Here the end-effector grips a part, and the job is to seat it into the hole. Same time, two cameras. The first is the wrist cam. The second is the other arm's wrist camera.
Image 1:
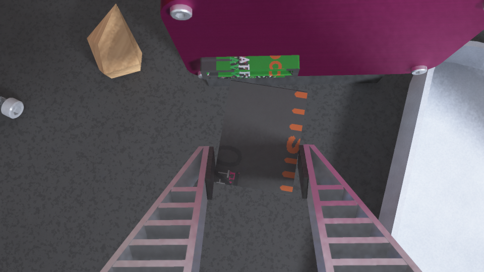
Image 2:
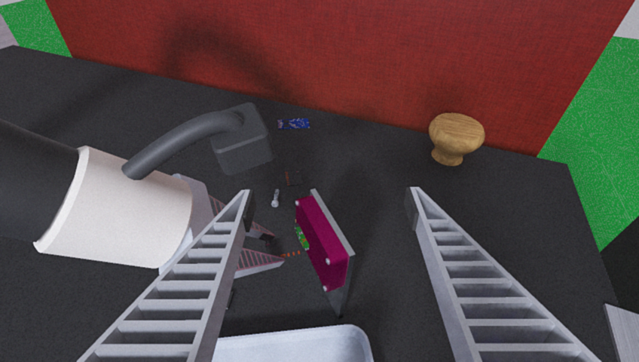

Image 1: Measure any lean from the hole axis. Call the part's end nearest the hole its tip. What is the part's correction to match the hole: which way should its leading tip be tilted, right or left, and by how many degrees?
Left, 10 degrees

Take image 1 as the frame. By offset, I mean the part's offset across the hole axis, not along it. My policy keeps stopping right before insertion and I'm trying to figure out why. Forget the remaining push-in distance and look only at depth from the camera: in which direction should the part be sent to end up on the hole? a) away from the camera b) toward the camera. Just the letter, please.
b

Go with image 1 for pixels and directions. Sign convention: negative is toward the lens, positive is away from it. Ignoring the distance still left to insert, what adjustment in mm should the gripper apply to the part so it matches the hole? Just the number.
-2.6

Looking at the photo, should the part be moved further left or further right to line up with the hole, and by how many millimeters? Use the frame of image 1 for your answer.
Further left, 5.8 mm

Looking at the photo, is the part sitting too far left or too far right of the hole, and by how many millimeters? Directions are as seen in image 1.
Too far right, 5.8 mm

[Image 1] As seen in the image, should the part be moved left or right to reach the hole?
Left

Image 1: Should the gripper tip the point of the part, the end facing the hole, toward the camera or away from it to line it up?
Away from it

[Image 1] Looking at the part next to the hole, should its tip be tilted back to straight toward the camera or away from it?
Its tip should be tilted back away from the camera.

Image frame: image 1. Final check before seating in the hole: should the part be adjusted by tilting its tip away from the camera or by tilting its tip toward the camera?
It should be adjusted by tilting its tip 4° away from the camera.
